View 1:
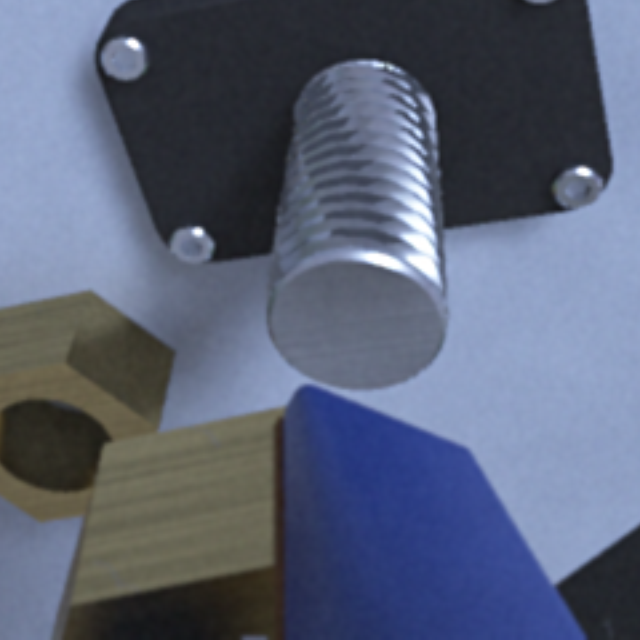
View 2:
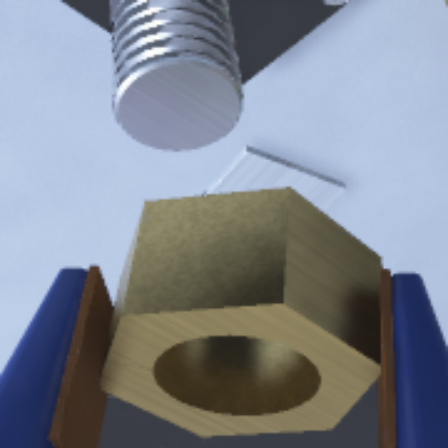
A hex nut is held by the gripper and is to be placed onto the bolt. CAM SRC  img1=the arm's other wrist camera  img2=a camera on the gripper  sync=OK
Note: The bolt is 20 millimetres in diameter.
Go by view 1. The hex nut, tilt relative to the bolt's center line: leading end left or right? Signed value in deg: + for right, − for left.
-5

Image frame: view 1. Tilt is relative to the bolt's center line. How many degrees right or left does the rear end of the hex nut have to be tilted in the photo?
5° left.

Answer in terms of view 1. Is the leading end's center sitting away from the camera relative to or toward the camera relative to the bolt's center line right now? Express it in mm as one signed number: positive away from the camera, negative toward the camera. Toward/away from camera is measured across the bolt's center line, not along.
4

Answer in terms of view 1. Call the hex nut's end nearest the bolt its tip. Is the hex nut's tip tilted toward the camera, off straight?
No.

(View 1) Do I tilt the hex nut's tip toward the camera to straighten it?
Yes.

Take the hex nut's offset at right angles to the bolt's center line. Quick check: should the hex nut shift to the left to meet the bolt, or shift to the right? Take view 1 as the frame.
It should shift to the right.

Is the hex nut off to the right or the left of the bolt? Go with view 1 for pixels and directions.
It's off to the left.
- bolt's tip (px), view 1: x=355, y=327
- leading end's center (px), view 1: x=259, y=570
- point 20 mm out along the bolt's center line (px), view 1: x=349, y=483
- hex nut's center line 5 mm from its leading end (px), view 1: x=259, y=617
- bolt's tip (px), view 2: x=179, y=110
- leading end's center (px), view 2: x=248, y=267
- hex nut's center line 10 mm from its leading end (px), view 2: x=242, y=330
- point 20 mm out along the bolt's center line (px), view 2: x=190, y=213
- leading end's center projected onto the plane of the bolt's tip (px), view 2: x=228, y=128
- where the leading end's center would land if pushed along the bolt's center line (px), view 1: x=285, y=350
